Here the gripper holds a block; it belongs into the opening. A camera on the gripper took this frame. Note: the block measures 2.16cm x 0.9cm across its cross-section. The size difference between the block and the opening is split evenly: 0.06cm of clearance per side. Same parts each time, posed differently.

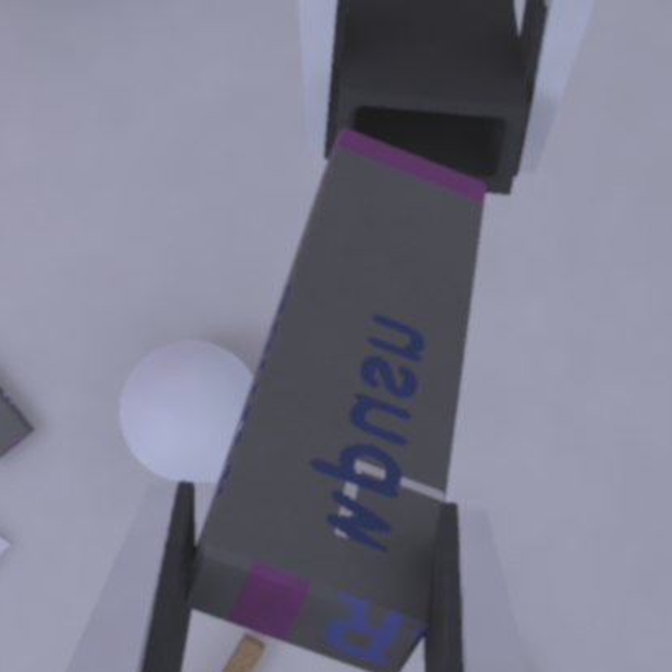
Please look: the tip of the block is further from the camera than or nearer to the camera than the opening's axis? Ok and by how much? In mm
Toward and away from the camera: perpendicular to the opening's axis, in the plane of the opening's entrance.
Nearer, 4.2 mm
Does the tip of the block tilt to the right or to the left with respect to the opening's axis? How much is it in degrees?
Right, 6°
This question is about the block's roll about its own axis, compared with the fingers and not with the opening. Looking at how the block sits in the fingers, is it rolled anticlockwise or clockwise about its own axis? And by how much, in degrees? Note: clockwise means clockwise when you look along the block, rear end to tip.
Clockwise, 15°
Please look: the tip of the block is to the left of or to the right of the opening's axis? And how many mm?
Left, 3.4 mm
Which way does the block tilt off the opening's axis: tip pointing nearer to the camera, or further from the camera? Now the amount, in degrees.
Further, 3°
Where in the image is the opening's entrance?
(427, 145)

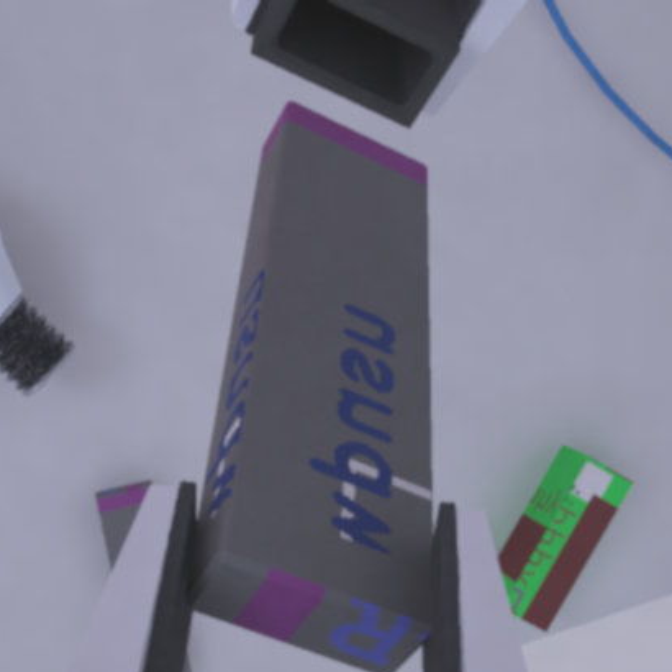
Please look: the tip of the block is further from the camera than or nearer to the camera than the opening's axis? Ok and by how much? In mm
Further, 1.8 mm
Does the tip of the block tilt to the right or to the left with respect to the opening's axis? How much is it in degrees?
Right, 1°
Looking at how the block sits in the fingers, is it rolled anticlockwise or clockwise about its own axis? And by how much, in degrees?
Clockwise, 24°
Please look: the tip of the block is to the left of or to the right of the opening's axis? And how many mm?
Left, 1.0 mm
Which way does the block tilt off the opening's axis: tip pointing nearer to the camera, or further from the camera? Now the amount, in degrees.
Further, 2°
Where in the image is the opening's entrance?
(355, 53)

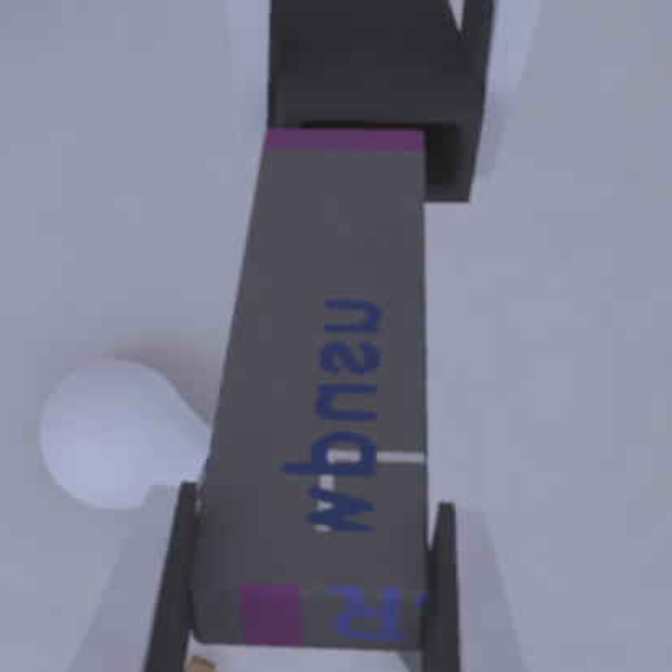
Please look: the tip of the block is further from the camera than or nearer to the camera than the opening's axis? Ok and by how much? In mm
Nearer, 2.5 mm
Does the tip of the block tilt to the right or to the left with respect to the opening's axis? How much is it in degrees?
Right, 7°
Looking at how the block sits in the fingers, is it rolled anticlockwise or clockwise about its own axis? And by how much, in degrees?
Anticlockwise, 4°
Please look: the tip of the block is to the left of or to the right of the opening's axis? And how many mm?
Left, 4.7 mm
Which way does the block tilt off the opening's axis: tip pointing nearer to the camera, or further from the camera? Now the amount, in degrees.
Further, 2°
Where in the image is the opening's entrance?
(378, 158)

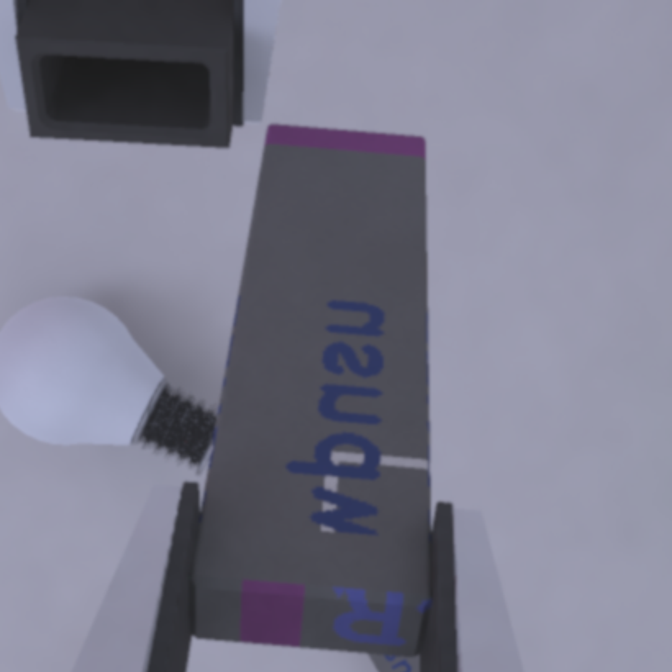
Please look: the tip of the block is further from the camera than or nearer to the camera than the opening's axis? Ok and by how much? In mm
Further, 2.3 mm
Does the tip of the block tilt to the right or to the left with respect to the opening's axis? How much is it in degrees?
Right, 2°
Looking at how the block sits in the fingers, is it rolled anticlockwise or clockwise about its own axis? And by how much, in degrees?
Clockwise, 1°
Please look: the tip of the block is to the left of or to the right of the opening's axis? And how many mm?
Right, 30.6 mm
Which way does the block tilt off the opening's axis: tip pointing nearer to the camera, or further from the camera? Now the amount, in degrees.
Further, 3°
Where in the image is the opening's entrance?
(125, 96)

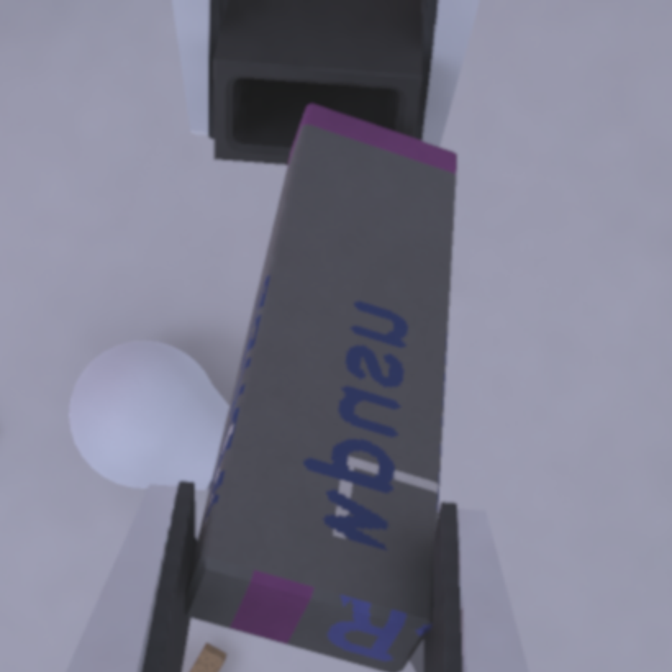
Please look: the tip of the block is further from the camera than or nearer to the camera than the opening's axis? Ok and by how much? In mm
Further, 2.6 mm
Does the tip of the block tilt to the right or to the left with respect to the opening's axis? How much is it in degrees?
Right, 3°
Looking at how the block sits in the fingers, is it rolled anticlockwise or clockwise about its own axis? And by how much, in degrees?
Clockwise, 14°
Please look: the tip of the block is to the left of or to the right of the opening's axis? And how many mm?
Right, 8.5 mm
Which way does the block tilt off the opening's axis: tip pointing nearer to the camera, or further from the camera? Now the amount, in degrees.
Nearer, 1°
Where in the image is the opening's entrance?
(314, 120)

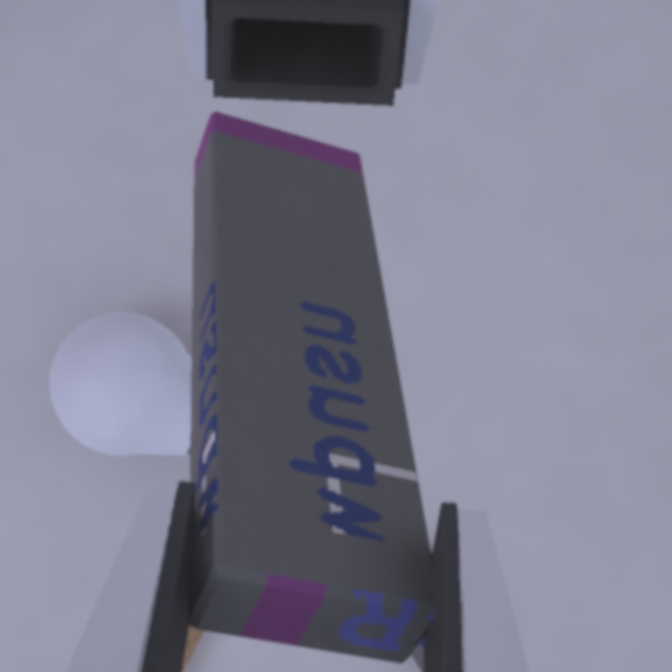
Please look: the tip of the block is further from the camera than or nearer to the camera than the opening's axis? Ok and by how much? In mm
Further, 3.6 mm
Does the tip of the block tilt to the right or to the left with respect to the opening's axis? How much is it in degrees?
Left, 4°
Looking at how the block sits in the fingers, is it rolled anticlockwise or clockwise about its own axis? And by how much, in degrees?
Clockwise, 17°
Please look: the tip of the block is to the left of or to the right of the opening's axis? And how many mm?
Left, 3.5 mm
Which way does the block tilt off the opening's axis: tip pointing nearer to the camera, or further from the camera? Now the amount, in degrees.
0°
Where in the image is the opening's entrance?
(305, 56)
